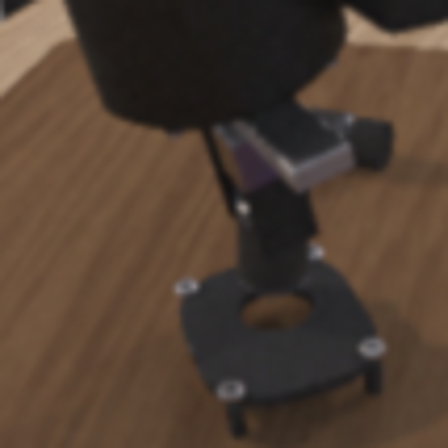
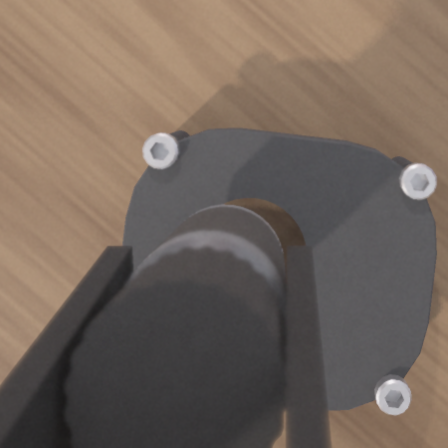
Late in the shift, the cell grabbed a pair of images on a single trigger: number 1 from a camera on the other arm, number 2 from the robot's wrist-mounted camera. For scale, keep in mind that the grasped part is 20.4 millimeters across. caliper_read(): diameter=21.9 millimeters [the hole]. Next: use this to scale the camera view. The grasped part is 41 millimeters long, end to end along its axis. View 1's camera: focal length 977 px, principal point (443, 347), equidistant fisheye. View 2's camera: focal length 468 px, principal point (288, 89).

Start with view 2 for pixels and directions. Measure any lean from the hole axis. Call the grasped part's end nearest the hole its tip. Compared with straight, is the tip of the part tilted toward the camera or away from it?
The tip is tilted 5° away from the camera.
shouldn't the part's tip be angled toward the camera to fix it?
yes
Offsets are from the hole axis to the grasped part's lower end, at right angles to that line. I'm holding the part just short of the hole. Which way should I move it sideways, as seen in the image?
Right.
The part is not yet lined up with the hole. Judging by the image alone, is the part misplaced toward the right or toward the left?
Toward the left
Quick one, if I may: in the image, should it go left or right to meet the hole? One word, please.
right
